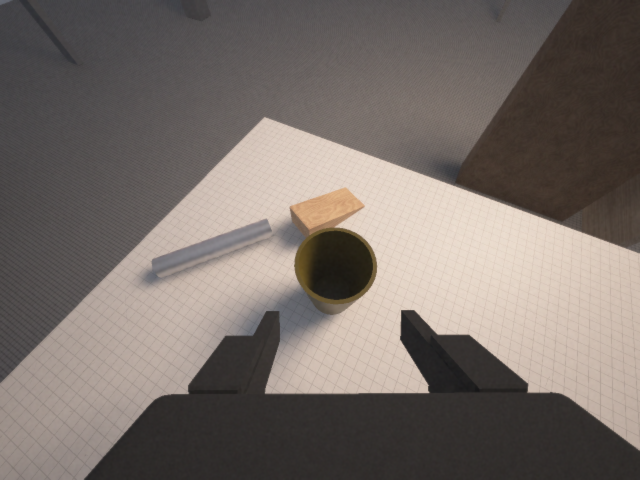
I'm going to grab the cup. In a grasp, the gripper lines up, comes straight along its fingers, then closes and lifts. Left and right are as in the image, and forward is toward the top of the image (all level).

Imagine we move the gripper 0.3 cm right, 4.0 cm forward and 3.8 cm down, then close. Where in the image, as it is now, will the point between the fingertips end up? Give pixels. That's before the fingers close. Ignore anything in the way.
(339, 284)

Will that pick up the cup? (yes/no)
yes

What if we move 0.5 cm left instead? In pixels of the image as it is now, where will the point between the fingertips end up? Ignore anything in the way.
(332, 324)

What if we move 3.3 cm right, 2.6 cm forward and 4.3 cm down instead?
(373, 301)

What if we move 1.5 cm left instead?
(318, 324)

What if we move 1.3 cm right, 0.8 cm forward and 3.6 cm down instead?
(352, 322)
